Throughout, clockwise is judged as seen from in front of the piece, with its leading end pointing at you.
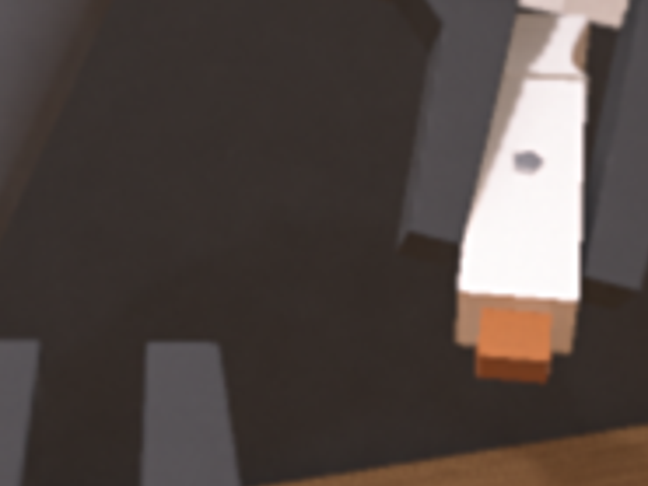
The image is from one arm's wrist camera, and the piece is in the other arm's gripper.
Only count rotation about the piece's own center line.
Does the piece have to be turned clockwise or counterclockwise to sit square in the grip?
clockwise

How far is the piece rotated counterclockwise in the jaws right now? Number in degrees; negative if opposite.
13.6
